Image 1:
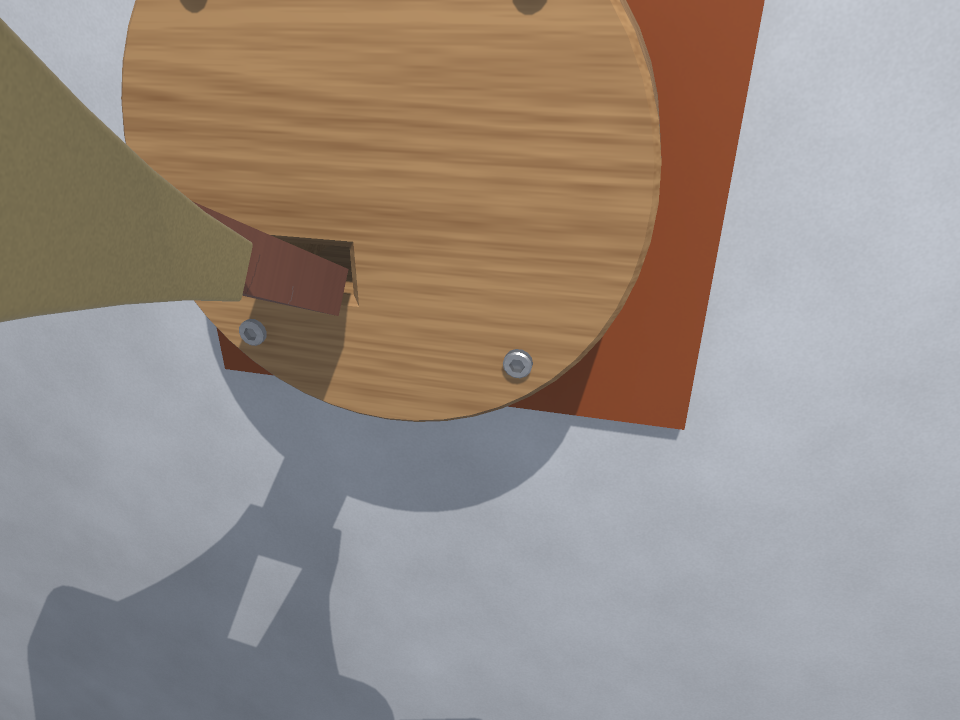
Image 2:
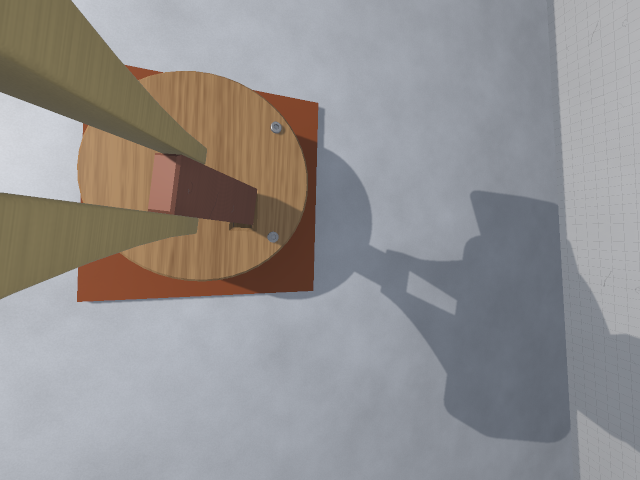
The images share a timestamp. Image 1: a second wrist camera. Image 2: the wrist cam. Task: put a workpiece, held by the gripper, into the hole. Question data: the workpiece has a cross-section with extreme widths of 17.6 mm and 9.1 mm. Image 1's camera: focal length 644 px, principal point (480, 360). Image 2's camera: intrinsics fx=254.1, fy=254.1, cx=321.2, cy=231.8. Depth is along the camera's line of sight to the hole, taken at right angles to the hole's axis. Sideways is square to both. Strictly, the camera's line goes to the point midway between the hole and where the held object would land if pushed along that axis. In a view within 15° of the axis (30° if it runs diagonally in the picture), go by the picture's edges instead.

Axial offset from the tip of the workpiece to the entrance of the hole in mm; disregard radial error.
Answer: 3.6 mm
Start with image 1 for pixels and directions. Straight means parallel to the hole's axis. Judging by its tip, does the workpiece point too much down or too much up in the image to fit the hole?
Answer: down
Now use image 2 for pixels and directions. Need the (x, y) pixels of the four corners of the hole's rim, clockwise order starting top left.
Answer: (233, 190), (254, 191), (253, 228), (232, 227)
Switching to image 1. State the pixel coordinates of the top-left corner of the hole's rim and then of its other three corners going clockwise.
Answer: (258, 242), (345, 249), (350, 298), (266, 289)
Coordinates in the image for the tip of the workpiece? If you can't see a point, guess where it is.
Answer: (303, 284)
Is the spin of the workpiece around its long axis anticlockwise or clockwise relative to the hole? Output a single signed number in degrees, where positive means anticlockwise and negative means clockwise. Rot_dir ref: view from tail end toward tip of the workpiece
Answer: -6
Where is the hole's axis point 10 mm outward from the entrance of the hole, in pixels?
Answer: (279, 288)
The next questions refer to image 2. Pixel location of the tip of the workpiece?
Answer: (247, 206)
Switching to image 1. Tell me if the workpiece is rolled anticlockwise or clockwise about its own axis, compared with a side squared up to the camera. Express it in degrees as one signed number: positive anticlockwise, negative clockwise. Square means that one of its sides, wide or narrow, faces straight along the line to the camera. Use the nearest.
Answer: 6
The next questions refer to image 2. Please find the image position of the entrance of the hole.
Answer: (243, 209)
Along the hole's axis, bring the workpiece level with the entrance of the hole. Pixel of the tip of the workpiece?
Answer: (247, 206)
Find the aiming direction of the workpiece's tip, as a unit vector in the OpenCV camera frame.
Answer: [0.19, 0.03, 0.98]
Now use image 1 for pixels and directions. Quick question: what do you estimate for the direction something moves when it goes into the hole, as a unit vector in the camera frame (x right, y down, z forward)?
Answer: [0.23, -0.45, 0.86]
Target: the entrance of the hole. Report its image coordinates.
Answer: (304, 270)
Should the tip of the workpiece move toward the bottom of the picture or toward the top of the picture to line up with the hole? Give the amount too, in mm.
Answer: Up, 2.0 mm
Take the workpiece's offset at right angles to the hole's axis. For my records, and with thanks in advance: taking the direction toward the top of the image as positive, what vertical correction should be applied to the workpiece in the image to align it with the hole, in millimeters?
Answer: +2.0 mm
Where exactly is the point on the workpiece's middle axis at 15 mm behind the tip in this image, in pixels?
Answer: (263, 272)
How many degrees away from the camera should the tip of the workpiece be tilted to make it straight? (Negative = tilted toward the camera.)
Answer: -19°
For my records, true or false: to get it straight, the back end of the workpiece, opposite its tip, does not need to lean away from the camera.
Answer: False
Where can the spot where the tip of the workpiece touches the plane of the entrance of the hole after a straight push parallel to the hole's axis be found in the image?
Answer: (311, 278)
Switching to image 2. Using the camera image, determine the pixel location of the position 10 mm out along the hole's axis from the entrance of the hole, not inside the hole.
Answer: (244, 207)
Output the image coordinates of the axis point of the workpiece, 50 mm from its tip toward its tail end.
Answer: (167, 184)
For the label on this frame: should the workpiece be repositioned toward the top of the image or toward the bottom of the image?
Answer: Bottom
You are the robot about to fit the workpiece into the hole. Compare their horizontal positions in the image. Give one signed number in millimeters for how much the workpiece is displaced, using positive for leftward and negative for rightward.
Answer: -1.6 mm
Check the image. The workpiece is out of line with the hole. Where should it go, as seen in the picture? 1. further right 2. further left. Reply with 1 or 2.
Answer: 2
